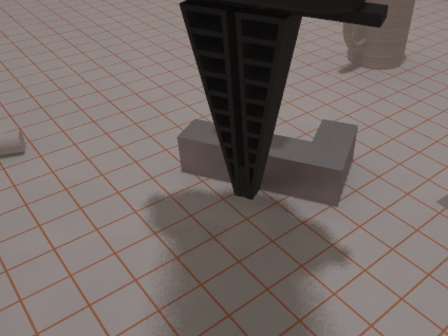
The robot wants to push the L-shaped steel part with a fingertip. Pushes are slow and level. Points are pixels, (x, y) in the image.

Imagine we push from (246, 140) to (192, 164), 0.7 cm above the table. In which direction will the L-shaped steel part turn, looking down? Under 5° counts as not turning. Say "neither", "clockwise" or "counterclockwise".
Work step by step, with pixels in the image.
In the image, it goes mostly left.
The center of mass is at (278, 158). Projected to the push's height, it's at (278, 167).
The push's line passes above the center of mass.
Pushing left, above the center of mass, turns it counterclockwise.
Answer: counterclockwise
